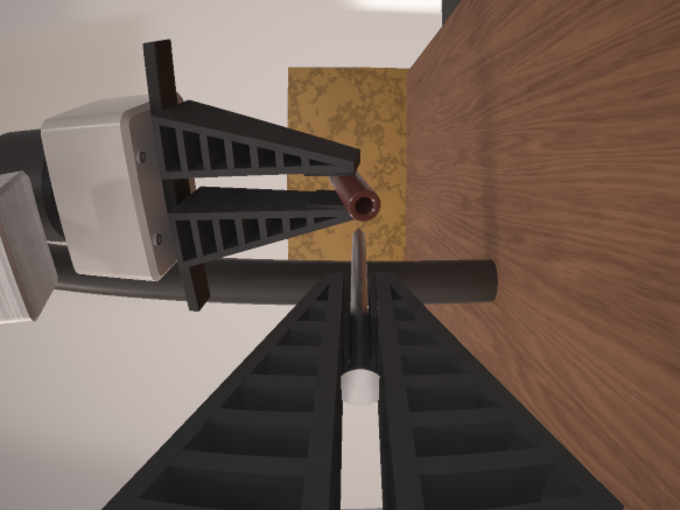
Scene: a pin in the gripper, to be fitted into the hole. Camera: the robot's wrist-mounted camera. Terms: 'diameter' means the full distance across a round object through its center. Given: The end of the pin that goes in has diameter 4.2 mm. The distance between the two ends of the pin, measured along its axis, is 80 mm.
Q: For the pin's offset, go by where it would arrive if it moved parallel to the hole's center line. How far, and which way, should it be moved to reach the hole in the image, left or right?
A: 2.2 mm right

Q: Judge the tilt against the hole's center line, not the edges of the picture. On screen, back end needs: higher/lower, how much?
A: Lower, 2°

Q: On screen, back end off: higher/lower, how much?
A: Higher, 2°

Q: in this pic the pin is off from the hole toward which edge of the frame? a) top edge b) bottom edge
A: b

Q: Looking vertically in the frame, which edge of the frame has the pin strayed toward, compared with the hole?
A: The bottom edge

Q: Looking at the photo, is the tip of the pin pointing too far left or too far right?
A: It's pointing too far right.

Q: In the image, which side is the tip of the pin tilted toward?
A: Right
